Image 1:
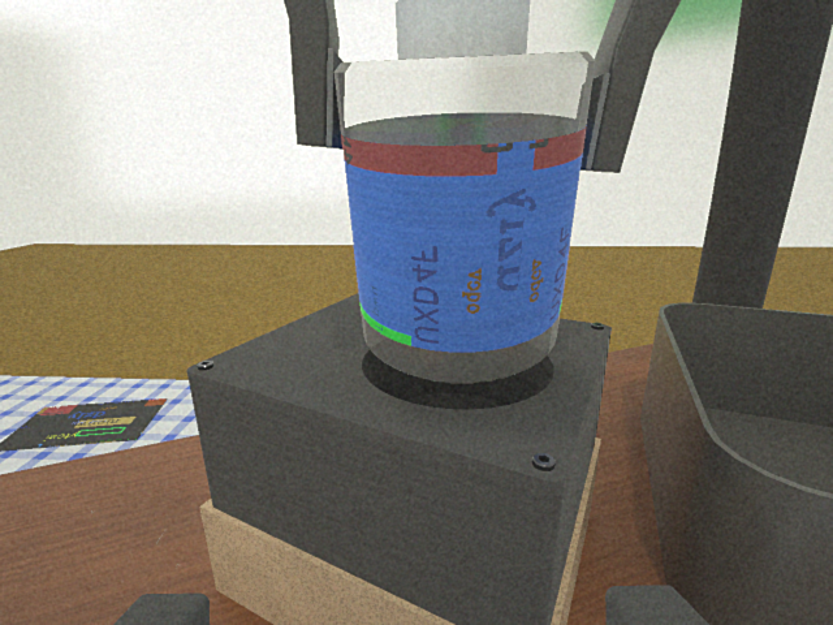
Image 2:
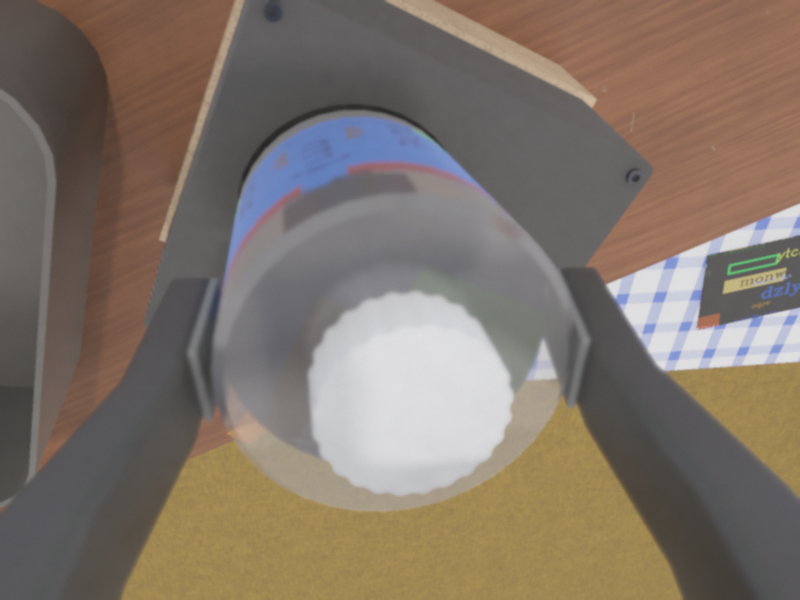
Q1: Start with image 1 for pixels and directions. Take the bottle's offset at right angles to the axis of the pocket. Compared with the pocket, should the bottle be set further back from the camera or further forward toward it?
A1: Further back

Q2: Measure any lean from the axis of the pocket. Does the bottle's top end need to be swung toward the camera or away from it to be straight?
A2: The top end needs to be swung away from the camera.
